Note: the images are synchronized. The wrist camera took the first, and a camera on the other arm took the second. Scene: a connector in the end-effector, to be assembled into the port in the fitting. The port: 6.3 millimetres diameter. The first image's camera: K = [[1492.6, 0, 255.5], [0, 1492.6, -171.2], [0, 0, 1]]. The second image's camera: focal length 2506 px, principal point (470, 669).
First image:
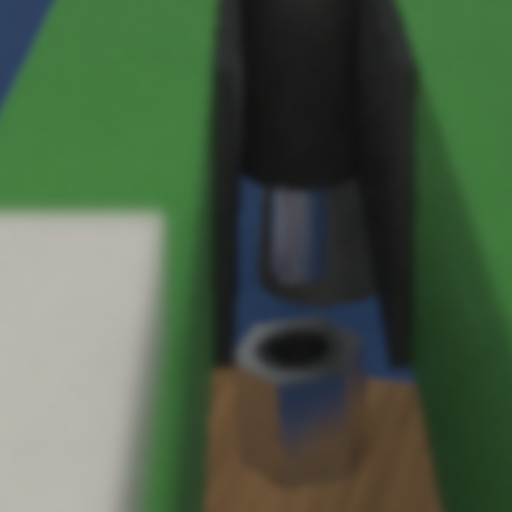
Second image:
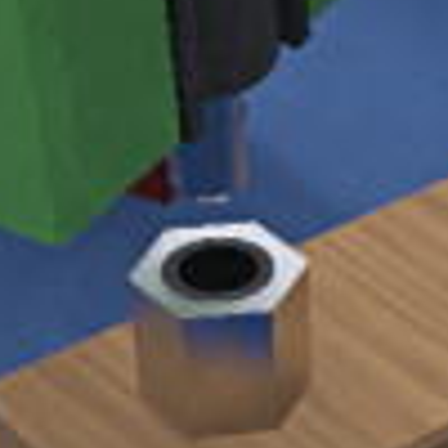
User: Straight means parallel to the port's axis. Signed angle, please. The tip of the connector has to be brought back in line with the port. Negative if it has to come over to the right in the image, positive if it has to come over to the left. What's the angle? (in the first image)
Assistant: -4°
